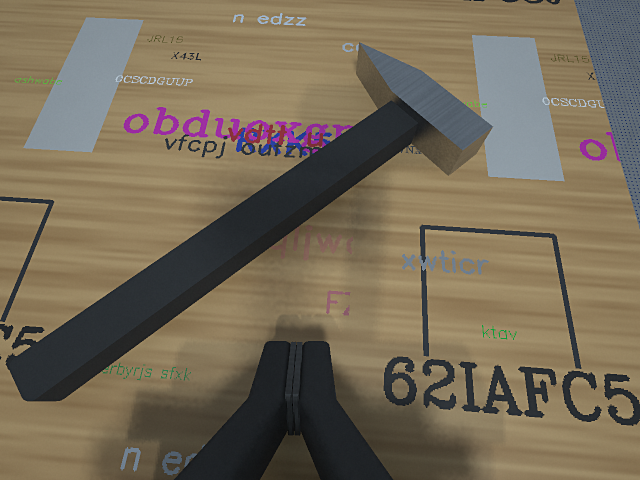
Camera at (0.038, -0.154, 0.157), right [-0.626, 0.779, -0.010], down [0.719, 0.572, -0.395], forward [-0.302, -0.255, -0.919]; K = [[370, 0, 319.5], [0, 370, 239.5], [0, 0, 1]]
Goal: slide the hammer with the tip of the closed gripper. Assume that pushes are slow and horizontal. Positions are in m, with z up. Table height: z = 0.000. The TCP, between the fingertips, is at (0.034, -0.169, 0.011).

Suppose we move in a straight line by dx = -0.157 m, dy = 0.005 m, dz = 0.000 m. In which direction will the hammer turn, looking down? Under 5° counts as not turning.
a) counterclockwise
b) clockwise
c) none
a

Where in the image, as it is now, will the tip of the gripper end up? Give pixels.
(506, 112)
